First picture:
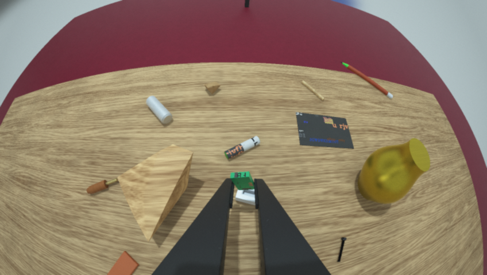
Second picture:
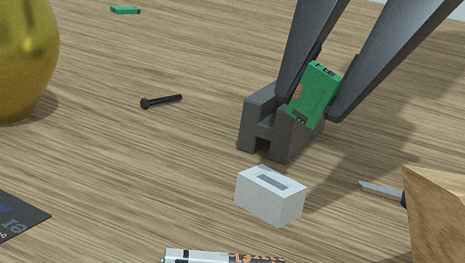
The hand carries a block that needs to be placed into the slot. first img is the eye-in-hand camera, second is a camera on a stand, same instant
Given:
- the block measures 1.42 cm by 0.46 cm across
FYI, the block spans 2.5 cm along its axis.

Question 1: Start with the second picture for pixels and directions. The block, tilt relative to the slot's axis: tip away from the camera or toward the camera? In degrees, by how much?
away, 12°
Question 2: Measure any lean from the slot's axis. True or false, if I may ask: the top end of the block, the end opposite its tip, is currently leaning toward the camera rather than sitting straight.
True
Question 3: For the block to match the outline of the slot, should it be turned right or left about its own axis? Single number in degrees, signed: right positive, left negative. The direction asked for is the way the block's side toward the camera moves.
-14
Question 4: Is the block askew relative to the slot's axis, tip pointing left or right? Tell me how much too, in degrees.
left, 13°
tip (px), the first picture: (246, 187)
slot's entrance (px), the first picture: (250, 192)
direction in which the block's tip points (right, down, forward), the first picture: [0.22, 0.60, 0.77]
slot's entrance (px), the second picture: (272, 180)
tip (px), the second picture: (300, 119)
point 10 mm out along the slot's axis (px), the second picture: (276, 159)
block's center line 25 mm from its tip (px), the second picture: (325, 71)
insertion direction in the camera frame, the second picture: [-0.14, 0.91, 0.39]
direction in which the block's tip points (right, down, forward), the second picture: [-0.33, 0.75, 0.57]
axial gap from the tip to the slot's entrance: 30.6 mm
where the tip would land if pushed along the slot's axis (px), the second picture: (287, 182)
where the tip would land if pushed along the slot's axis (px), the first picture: (244, 195)
